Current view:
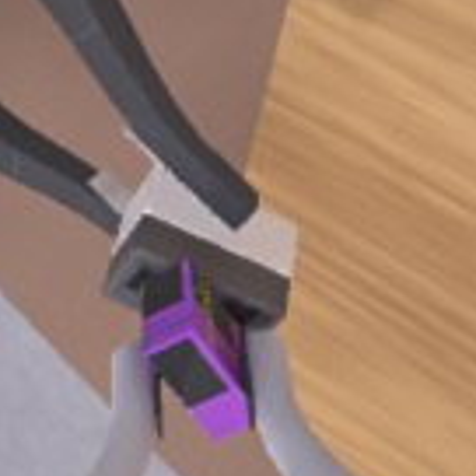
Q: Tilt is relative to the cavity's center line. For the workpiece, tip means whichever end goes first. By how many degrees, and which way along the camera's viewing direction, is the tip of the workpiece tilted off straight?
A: 18° away from the camera
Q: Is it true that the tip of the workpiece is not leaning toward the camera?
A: Yes
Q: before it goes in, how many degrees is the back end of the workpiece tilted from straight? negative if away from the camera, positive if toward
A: +18°
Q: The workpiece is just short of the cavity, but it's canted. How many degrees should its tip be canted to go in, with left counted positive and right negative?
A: -10°
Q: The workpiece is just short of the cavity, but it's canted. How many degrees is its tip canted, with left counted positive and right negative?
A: +10°
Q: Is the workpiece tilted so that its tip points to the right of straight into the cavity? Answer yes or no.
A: no
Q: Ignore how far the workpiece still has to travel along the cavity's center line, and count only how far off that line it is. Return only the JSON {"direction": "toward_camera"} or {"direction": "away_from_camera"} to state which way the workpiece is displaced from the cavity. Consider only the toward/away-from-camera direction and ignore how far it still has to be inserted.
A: {"direction": "toward_camera"}
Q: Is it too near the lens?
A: Yes
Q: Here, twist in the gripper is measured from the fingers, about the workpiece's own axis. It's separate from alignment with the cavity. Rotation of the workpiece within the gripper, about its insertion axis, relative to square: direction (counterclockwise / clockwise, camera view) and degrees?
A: counterclockwise, 26°
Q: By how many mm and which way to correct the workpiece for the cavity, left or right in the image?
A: 1.5 mm left
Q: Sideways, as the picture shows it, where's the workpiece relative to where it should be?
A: Too far right
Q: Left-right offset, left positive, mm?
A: -1.5 mm
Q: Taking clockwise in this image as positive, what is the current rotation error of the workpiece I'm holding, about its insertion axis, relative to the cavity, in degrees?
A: +33°
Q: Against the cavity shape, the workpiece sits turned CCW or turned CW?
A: CW
